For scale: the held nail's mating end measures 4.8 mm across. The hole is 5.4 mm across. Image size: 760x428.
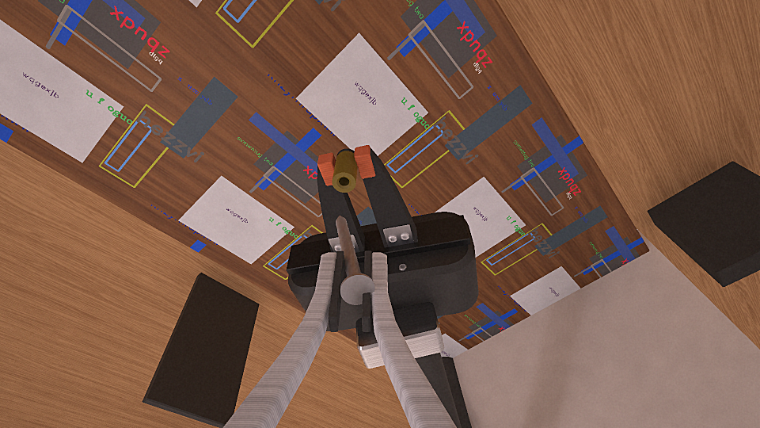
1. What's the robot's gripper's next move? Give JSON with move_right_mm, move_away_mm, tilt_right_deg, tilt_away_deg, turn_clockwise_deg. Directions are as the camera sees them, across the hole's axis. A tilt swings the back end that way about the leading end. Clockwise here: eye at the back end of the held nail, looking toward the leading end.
{"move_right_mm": -0.2, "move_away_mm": -1.3, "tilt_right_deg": -8, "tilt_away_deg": 18, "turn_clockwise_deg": 0}
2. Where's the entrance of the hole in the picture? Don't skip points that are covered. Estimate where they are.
(344, 182)
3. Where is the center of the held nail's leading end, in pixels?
(339, 216)
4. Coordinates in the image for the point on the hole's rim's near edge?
(344, 178)
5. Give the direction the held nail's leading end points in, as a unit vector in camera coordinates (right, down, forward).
[-0.19, -0.35, 0.92]
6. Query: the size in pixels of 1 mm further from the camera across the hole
1.6
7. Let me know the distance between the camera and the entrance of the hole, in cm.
19.3 cm
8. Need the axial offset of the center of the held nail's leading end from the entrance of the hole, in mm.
26
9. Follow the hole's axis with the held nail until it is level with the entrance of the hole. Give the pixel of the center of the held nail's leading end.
(344, 184)
